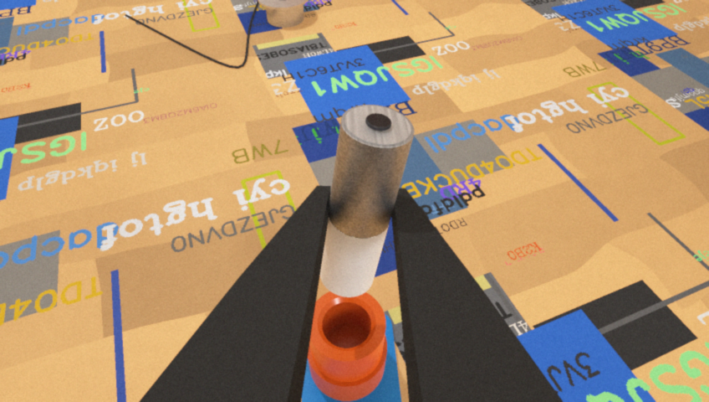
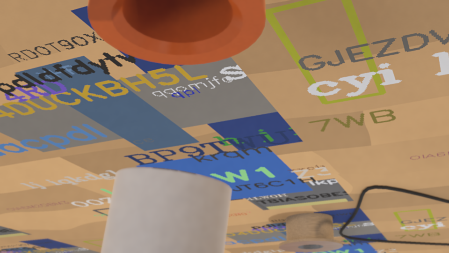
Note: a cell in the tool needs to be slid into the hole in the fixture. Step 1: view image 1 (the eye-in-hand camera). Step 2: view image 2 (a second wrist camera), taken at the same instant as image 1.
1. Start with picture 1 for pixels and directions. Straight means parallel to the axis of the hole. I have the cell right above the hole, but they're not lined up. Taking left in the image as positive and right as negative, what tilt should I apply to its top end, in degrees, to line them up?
8°

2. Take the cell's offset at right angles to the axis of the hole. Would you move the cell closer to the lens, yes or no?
Yes

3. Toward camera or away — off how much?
4.9 mm away from the camera.

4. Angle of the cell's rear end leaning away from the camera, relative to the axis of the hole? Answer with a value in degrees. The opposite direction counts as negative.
5
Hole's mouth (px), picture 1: [346, 322]
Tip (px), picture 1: [346, 274]
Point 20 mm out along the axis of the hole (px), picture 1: [346, 299]
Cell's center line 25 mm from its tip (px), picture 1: [355, 231]
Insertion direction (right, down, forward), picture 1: [-0.01, 0.66, 0.75]
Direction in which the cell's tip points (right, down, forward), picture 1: [-0.14, 0.72, 0.68]
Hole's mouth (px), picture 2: [177, 22]
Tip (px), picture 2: [174, 180]
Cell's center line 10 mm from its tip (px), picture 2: [165, 236]
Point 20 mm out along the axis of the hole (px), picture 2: [174, 117]
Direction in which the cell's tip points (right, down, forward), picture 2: [0.13, -0.95, 0.30]
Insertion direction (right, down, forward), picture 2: [0.00, -0.92, 0.38]
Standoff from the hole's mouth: 3.04 cm
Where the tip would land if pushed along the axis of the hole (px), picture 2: [179, 35]
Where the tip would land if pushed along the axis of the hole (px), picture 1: [347, 311]

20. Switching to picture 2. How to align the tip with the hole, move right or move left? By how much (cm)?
0.05 cm left
